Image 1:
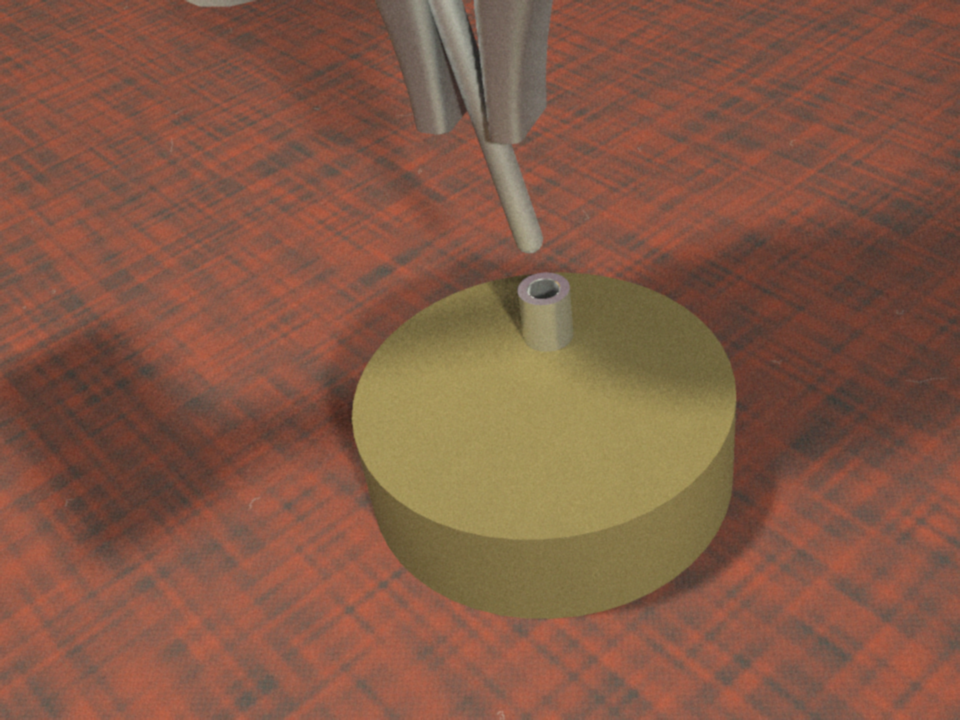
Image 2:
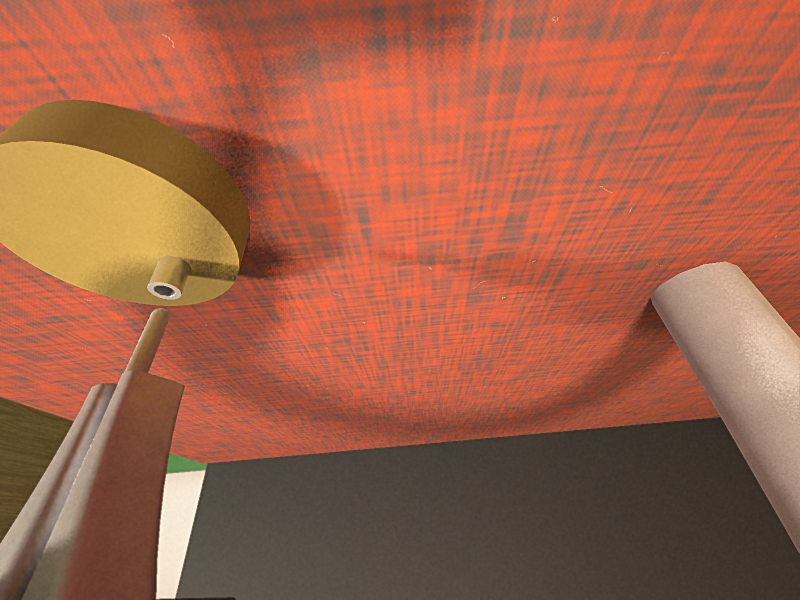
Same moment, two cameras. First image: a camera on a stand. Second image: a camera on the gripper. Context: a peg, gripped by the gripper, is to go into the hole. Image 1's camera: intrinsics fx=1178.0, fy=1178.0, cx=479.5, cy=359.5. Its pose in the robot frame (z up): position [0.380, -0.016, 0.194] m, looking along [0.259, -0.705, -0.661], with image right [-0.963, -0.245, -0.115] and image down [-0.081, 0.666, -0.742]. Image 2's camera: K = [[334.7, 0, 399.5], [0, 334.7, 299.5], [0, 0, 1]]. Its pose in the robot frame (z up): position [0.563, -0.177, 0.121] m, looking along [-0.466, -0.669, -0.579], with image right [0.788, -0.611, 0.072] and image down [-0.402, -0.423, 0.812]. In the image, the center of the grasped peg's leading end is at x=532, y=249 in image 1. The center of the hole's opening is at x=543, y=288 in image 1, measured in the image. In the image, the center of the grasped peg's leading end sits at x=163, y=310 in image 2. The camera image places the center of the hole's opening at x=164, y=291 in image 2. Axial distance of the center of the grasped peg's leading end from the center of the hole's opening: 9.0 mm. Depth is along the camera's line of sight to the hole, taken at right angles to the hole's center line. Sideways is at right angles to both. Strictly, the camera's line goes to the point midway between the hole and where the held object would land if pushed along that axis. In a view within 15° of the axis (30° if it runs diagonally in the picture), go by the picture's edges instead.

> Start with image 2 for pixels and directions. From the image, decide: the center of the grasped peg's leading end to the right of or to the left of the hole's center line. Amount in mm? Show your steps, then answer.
Tip at x=163, y=310, hole at x=164, y=291
Gap along the axis ≈ 9.0 mm
Pushed straight in, it lands at x=171, y=290
Its miss has a component of 6.0 px to the right
Scale that way ≈ 3.13 px/mm
Offset = 6.0 / 3.13 = 1.9 mm
=> right, 1.9 mm
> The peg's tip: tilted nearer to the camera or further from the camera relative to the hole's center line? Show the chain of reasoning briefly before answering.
Tip at x=163, y=310
20 mm back along its center line: x=144, y=354
If it were straight, that would be at x=142, y=360
The difference has a component of 4.7 px nearer to the camera
At about 1.27 px/mm, that's 4.7 / 1.27 = 3.7 mm
Its tail end leans asin(3.7 / 20) = 11° that way, so its tip points further from the camera
=> further
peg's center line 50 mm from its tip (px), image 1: x=458, y=39
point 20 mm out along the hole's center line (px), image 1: x=535, y=211
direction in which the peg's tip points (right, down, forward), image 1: [0.30, 0.71, 0.64]
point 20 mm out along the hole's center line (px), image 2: x=145, y=336
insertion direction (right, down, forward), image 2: [-0.07, -0.81, 0.58]
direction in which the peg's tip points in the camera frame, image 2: [-0.18, -0.70, 0.69]
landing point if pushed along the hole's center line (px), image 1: x=536, y=283
